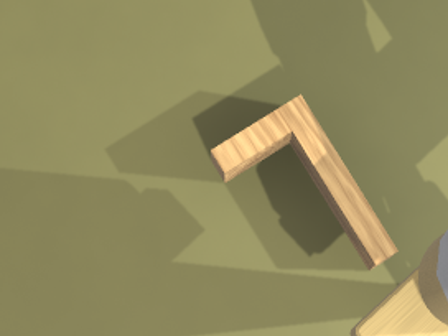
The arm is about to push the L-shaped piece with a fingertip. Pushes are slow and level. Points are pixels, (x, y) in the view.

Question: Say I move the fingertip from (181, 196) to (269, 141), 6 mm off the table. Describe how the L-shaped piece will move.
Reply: It slides, and turns clockwise by about 25° (seen from above).
